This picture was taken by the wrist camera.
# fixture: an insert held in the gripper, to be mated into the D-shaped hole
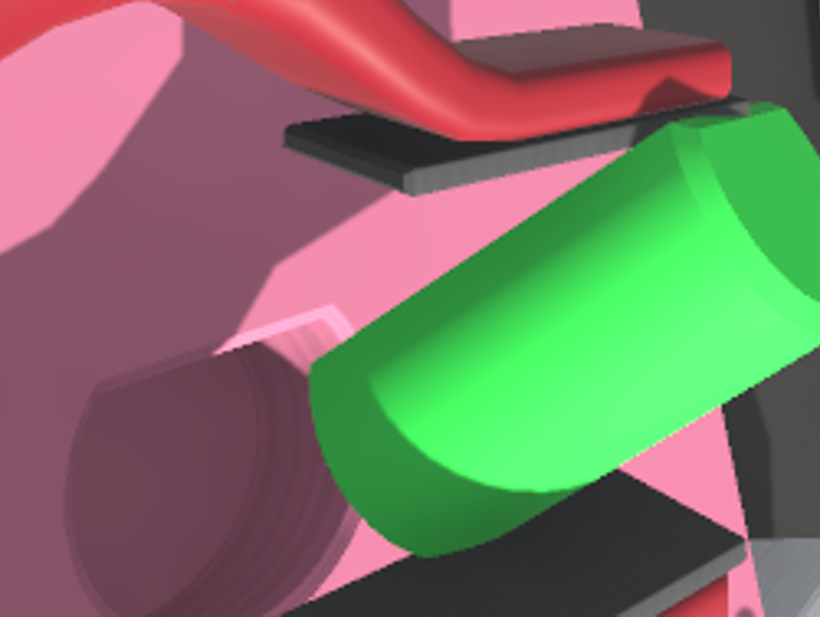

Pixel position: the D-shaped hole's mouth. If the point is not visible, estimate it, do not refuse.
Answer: (239, 452)
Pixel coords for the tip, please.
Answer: (410, 415)
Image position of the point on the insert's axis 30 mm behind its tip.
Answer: (749, 197)
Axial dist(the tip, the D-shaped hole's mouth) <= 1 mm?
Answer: no
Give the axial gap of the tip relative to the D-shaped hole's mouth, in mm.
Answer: 12.2 mm
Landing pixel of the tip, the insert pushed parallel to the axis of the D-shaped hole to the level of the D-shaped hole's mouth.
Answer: (302, 425)
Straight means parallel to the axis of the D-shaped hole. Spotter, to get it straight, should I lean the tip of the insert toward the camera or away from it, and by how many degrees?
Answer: Away from the camera, 7°
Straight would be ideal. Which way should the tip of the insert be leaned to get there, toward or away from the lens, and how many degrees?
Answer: Away from the lens, 7°
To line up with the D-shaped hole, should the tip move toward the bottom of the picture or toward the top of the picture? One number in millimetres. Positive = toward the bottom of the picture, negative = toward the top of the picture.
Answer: 1.5
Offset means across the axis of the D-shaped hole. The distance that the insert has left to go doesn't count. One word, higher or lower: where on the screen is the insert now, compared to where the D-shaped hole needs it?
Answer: higher
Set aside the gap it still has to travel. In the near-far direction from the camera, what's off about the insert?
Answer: It's too far from the camera.
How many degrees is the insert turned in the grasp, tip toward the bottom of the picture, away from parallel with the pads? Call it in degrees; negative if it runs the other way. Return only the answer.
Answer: 35
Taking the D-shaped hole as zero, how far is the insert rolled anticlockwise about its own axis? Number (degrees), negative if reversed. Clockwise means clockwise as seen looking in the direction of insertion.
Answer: 1
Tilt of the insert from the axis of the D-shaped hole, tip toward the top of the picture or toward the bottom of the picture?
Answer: down
